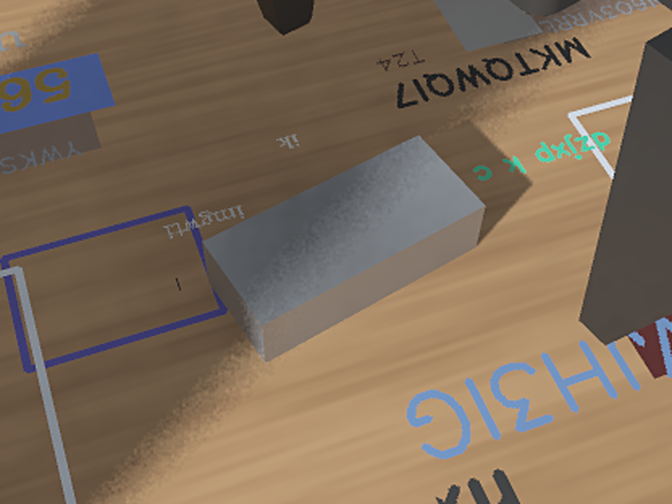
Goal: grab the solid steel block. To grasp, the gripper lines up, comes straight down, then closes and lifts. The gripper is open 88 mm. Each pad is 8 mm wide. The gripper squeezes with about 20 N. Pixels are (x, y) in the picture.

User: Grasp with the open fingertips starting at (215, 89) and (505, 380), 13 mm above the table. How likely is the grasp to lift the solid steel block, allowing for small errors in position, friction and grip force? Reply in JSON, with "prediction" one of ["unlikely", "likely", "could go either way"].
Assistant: {"prediction": "could go either way"}
